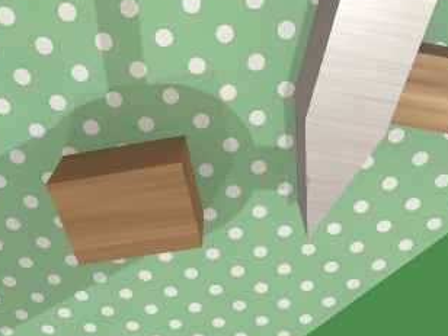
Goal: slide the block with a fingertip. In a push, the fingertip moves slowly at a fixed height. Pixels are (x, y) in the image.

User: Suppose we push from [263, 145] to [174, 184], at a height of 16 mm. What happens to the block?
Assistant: It slides along with almost no turn.
